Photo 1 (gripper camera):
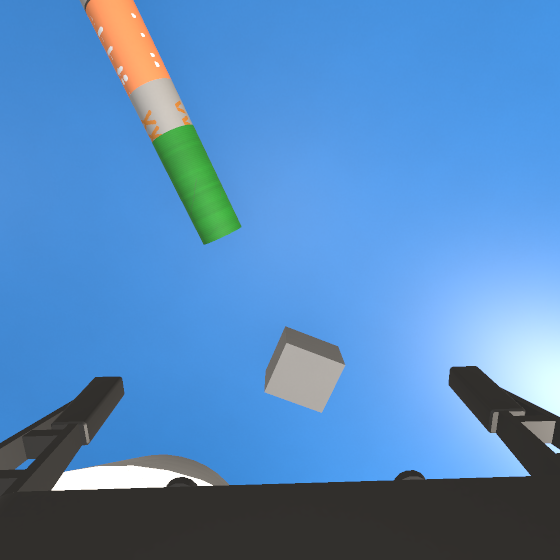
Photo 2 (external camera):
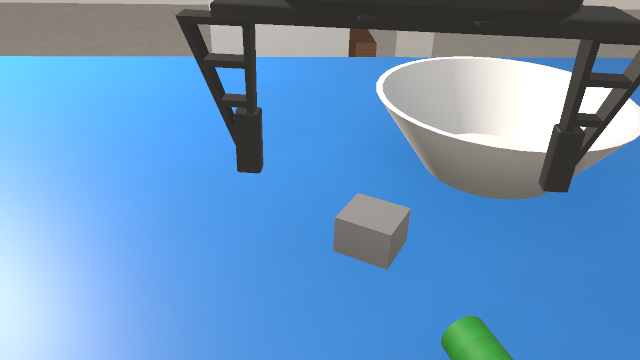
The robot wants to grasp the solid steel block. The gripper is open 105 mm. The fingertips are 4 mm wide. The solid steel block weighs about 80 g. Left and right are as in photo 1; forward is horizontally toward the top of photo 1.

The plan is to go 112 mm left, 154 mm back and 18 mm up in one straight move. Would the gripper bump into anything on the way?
No.
